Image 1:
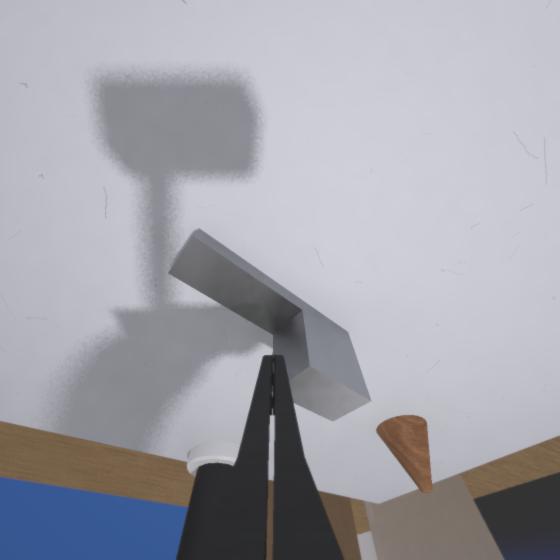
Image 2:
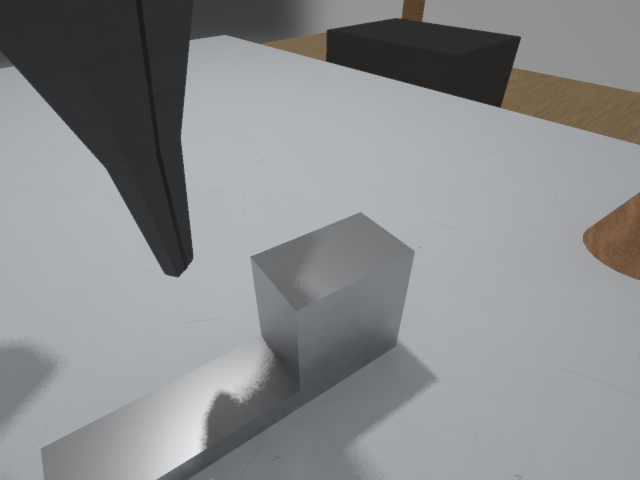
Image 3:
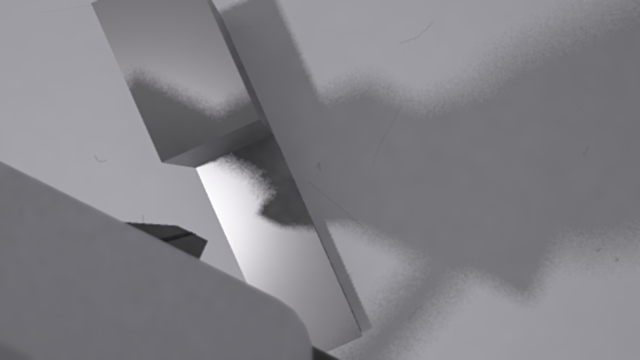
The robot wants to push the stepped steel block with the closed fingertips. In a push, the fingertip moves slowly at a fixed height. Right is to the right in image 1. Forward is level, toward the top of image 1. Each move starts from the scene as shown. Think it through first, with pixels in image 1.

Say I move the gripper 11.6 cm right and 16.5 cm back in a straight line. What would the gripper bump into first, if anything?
Path of the gripper's tip: (273, 357) to (404, 476)
Height above the table: 7.2 cm to 7.2 cm
Nothing is in the way.
Answer: Nothing

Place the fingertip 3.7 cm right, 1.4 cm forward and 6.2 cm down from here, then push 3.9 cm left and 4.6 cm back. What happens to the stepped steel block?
Center of mass: (297, 340)
Path: (327, 271) to (272, 320)
Looking along the push, its line passes 1.8 cm right of the center of mass.
Pushing on the right turns it counterclockwise.
Answer: It slides, and turns counterclockwise by about 30° (seen from above).
